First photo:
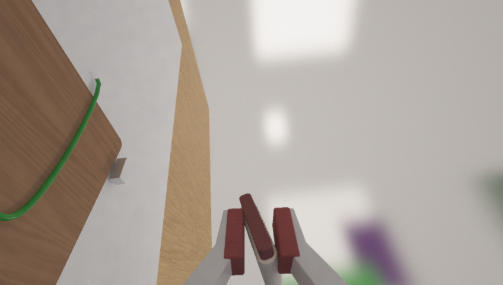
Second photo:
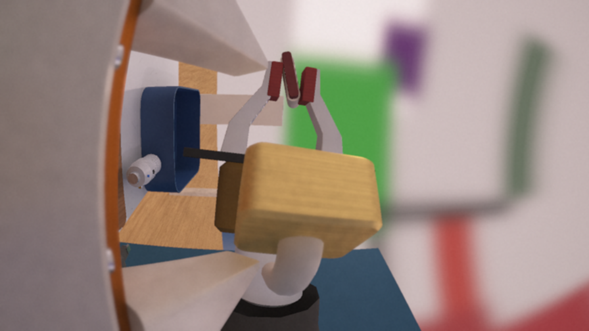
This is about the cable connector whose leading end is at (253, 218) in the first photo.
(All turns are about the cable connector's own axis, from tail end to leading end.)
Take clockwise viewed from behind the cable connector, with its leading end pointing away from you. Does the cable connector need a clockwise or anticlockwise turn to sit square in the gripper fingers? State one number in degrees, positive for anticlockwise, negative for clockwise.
17
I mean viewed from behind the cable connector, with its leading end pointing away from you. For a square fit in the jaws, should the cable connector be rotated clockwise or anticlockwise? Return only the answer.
Anticlockwise
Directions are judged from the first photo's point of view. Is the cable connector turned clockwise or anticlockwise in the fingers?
Anticlockwise
